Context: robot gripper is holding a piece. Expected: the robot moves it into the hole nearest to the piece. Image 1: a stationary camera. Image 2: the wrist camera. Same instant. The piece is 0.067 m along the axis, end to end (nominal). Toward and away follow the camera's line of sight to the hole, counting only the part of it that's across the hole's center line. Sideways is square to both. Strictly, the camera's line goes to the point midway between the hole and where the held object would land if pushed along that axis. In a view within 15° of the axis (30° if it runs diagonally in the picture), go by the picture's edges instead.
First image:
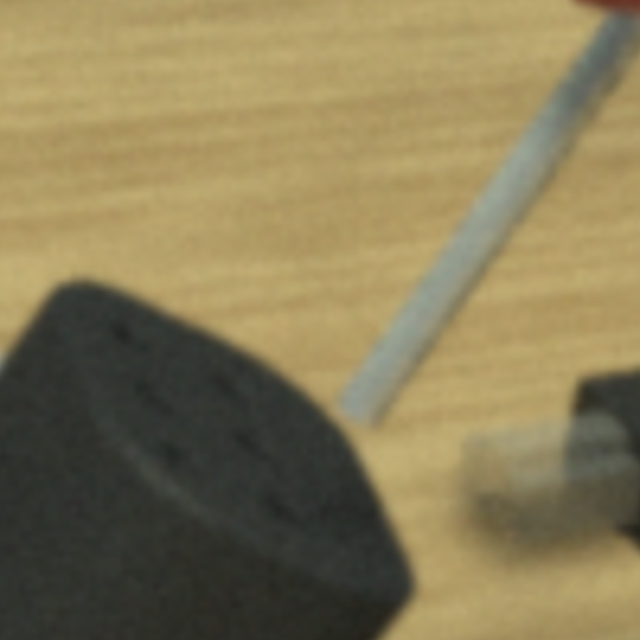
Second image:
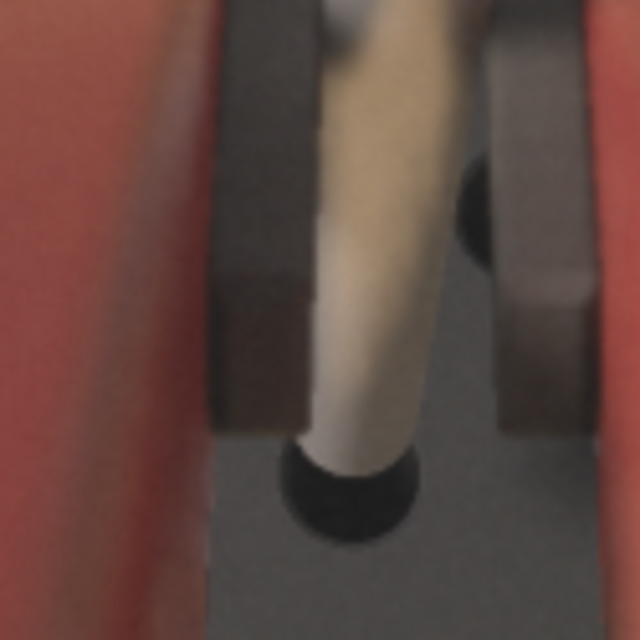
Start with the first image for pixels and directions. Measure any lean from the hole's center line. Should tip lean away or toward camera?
away
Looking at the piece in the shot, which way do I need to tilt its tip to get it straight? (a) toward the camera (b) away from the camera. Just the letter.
b
